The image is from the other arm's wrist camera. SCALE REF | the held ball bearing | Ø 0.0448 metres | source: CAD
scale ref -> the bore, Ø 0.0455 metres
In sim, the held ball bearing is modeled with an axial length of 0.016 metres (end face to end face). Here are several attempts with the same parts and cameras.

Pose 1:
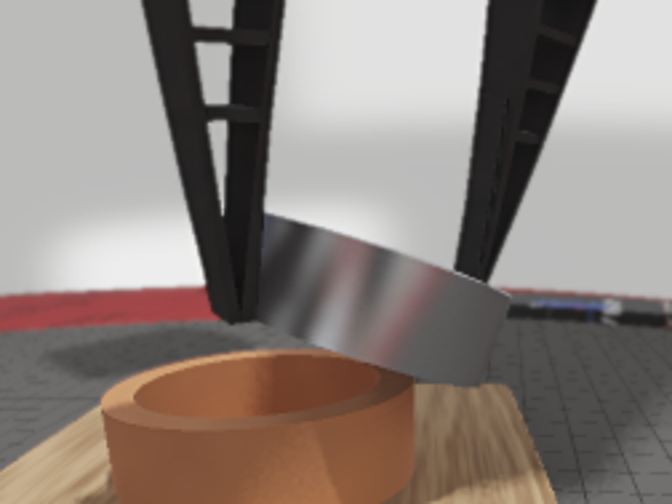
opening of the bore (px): (256, 381)
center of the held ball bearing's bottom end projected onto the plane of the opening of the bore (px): (356, 387)

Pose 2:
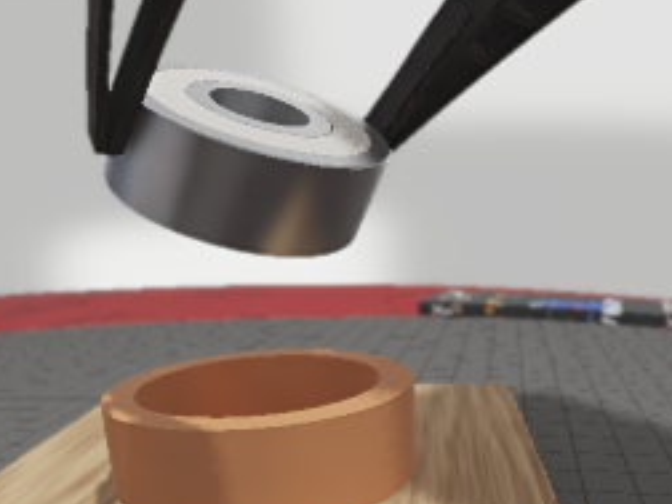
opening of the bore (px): (256, 381)
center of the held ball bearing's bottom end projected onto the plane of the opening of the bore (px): (249, 386)
